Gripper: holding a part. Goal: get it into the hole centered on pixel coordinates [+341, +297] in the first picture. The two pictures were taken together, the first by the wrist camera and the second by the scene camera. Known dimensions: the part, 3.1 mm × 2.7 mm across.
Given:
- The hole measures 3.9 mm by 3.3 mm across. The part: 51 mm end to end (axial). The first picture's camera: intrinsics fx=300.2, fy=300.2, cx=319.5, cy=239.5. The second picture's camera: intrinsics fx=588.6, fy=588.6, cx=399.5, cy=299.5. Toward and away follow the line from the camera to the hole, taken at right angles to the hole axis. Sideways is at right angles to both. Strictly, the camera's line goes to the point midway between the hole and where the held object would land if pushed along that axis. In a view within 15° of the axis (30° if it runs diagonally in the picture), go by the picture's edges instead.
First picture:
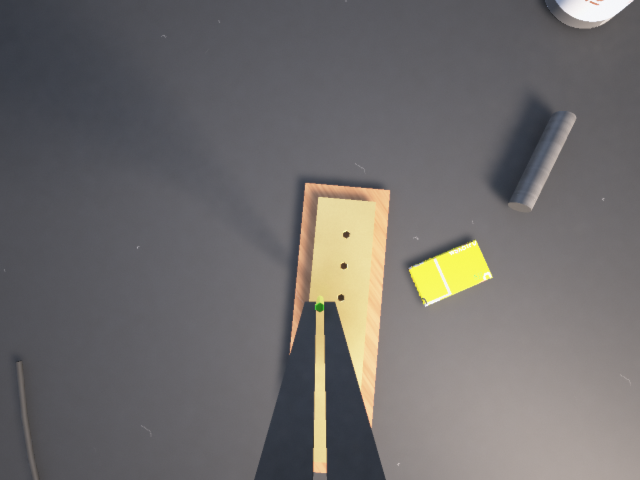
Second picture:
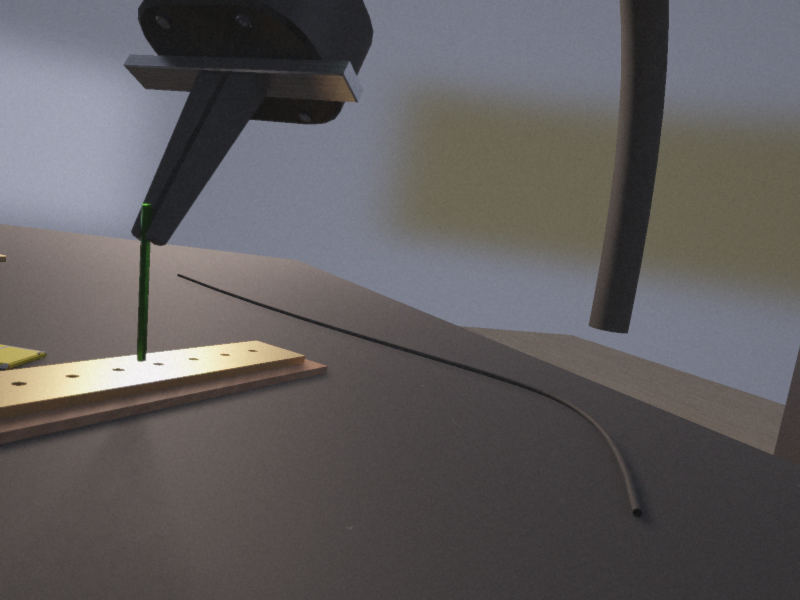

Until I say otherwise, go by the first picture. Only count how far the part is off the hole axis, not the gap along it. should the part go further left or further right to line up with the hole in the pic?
further right
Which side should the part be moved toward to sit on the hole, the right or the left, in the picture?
right
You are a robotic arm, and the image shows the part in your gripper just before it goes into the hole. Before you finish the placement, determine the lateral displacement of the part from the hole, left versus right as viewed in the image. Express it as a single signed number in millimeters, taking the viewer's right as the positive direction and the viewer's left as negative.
-10.4 mm
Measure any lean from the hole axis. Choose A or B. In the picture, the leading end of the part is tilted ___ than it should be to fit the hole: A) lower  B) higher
A
